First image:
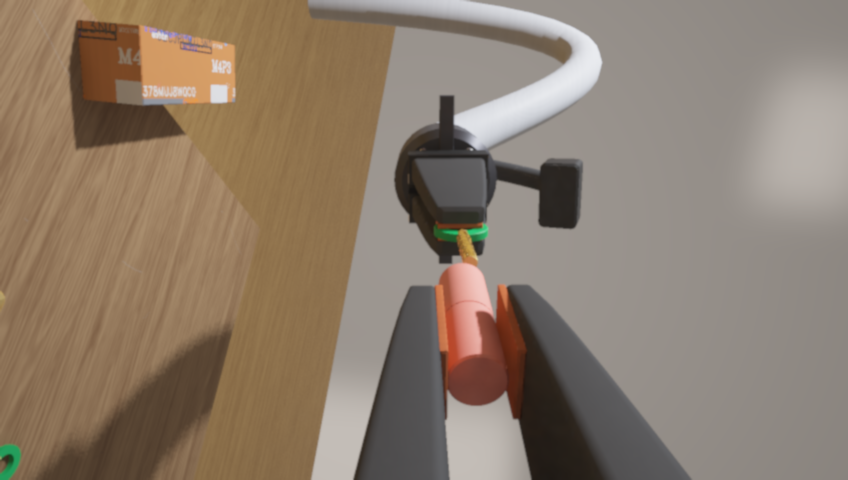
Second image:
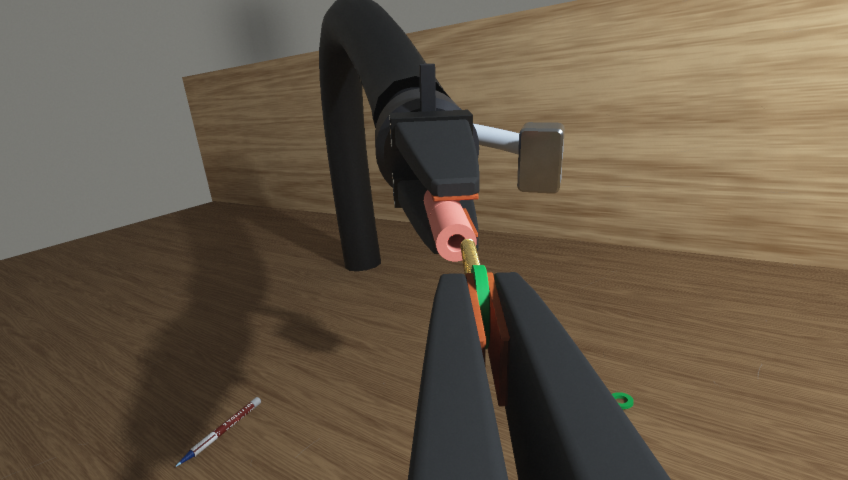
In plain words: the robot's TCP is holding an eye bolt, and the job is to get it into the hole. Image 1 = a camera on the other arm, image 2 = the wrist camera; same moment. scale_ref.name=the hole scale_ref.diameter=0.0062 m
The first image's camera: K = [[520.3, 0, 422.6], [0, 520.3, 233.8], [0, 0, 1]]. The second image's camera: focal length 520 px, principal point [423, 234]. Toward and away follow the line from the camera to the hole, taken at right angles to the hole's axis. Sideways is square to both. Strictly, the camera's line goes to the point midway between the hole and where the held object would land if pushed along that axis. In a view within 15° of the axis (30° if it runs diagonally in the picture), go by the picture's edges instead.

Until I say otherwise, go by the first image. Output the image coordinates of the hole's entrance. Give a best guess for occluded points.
[461, 284]

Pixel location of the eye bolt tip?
[470, 263]

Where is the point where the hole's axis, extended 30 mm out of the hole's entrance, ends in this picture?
[455, 246]

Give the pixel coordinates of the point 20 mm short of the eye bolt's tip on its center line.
[465, 244]

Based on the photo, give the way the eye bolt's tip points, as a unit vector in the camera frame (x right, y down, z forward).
[0.01, 0.28, -0.96]

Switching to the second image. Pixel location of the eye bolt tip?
[467, 245]

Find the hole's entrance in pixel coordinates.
[456, 243]

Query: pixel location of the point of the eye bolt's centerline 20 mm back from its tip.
[473, 273]

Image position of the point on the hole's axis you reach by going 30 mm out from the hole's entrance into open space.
[471, 283]

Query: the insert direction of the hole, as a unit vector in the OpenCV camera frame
[-0.09, -0.38, 0.92]

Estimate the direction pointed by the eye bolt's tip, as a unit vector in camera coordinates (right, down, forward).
[0.00, -0.39, 0.92]

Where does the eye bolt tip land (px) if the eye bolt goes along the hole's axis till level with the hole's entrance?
[462, 232]

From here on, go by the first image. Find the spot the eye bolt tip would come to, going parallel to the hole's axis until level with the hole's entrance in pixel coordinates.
[473, 277]

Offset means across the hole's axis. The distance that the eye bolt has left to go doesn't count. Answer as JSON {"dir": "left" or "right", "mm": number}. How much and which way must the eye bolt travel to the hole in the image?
{"dir": "left", "mm": 4}

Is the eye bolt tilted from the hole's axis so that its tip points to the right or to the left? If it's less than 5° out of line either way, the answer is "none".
none

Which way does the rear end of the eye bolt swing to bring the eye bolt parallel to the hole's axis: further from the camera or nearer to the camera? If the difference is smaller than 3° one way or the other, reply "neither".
Nearer

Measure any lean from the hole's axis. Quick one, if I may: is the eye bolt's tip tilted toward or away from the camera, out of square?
Toward

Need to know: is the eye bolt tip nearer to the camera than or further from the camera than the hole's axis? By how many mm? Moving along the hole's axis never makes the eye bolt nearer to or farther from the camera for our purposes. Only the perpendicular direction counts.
1 mm nearer

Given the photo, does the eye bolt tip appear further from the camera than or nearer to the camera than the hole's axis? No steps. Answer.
Nearer
